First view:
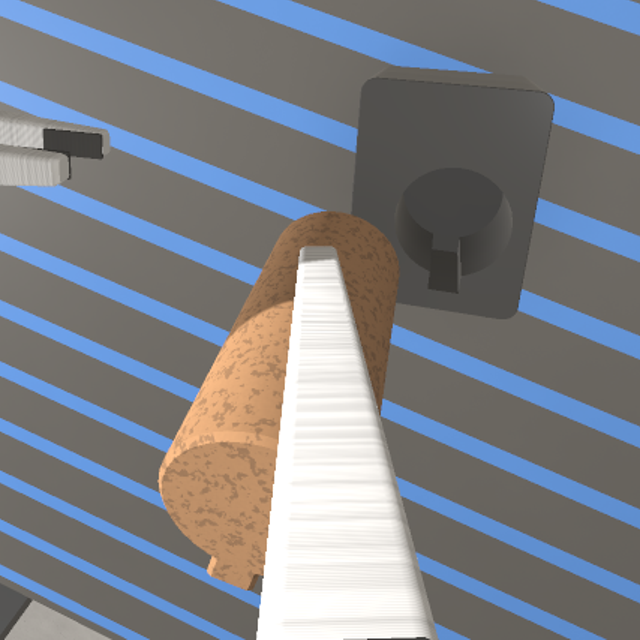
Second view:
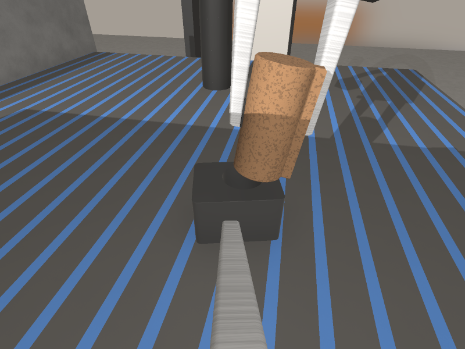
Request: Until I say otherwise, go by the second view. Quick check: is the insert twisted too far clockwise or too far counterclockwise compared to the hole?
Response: clockwise
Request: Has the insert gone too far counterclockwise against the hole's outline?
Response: No
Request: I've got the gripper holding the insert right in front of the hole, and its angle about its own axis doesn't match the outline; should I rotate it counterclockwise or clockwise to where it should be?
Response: Rotate it 15° counterclockwise.
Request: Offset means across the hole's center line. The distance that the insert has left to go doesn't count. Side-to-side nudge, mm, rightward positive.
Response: -11.6 mm
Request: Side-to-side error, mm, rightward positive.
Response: 11.6 mm
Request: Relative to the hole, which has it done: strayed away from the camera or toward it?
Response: toward
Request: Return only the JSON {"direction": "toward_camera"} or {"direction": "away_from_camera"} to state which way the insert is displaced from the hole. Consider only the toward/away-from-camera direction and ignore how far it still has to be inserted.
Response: {"direction": "toward_camera"}
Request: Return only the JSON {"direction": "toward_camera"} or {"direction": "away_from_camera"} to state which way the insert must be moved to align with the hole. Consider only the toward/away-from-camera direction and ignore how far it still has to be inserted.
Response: {"direction": "away_from_camera"}
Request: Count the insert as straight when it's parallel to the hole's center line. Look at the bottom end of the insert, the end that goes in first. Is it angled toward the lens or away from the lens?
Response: toward
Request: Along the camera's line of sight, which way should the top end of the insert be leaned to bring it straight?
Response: Toward the camera
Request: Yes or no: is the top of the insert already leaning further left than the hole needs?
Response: no
